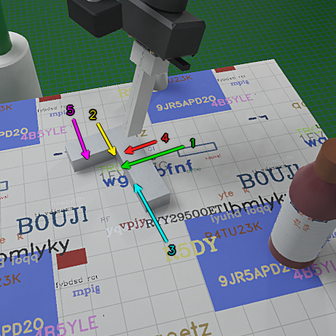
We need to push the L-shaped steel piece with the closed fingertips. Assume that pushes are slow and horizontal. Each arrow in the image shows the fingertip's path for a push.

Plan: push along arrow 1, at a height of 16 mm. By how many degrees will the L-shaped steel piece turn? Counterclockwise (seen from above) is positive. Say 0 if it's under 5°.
-19
